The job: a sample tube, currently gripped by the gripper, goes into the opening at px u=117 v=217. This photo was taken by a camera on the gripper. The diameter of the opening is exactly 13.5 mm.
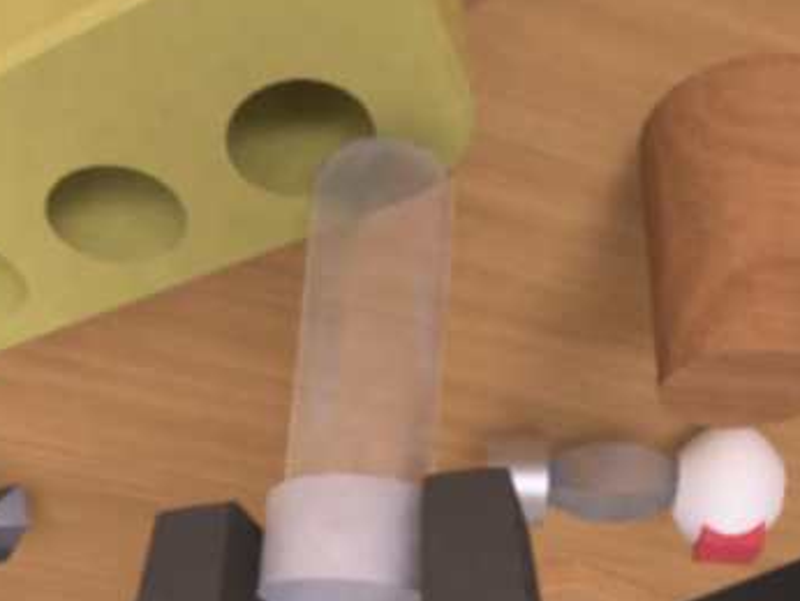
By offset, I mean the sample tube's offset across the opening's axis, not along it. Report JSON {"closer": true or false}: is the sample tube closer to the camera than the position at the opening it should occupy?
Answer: {"closer": true}
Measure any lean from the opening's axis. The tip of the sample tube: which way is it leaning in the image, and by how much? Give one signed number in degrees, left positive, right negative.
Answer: -7.8°
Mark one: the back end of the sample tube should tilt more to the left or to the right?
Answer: right
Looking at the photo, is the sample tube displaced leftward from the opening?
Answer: No
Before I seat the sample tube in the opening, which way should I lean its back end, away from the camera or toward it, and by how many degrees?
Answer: Toward the camera, by 6.7 degrees.
